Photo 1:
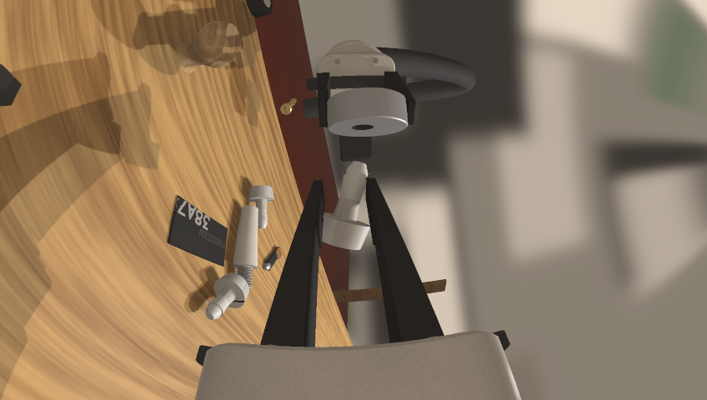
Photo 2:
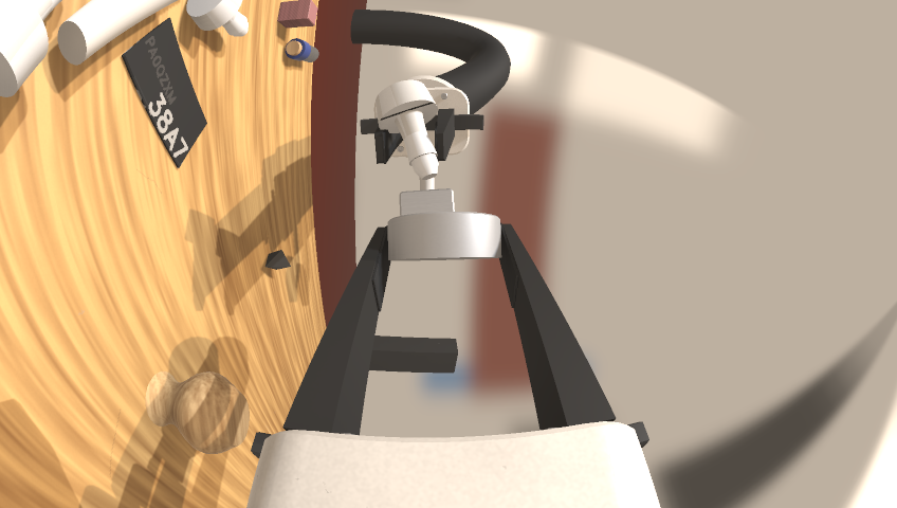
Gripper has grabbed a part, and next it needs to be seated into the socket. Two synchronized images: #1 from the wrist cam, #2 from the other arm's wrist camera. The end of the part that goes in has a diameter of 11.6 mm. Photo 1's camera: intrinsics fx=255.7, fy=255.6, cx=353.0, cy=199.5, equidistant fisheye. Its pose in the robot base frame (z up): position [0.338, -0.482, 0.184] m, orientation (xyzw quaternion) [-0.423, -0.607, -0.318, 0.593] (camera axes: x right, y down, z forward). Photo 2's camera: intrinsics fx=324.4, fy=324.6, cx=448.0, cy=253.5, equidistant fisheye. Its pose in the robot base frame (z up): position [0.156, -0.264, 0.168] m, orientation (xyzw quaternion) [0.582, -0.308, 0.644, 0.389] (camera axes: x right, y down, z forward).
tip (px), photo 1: [359, 162]
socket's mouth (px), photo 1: [362, 127]
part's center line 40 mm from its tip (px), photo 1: [340, 233]
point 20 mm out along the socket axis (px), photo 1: [364, 161]
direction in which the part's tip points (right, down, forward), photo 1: [0.26, -0.96, -0.01]
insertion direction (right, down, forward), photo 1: [-0.04, -1.00, -0.03]
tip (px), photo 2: [429, 176]
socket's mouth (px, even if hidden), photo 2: [436, 221]
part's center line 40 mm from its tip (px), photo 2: [403, 103]
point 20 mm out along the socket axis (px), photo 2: [435, 175]
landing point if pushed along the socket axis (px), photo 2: [430, 223]
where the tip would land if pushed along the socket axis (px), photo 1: [358, 125]
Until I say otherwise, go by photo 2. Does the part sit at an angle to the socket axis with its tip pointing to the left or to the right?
right
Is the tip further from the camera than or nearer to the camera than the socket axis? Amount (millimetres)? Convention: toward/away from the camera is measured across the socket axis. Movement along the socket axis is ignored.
Can't tell exactly from this view: probably between 1.0 mm nearer and 9.0 mm further. A closer look or another angle would help.
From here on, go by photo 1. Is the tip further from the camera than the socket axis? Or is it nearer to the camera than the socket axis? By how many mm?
Unclear from this view: probably between 9.0 mm nearer and 2.0 mm further. A closer look or another angle would help.
